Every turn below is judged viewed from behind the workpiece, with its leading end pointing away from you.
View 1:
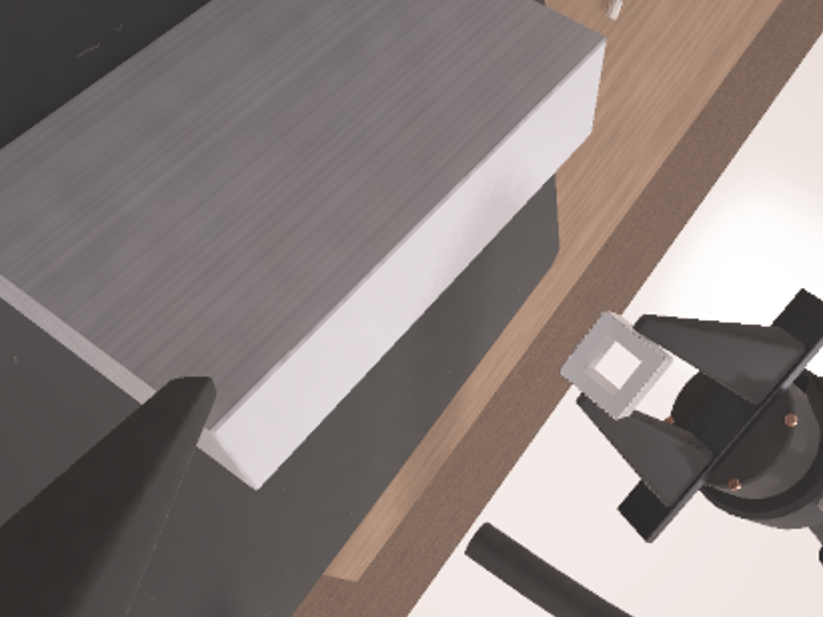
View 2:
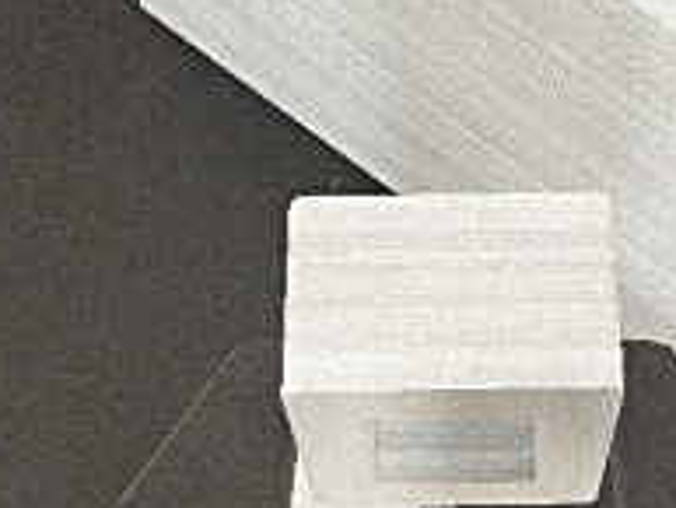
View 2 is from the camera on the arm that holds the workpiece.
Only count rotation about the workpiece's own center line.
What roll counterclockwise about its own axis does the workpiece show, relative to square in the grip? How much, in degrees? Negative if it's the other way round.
+1
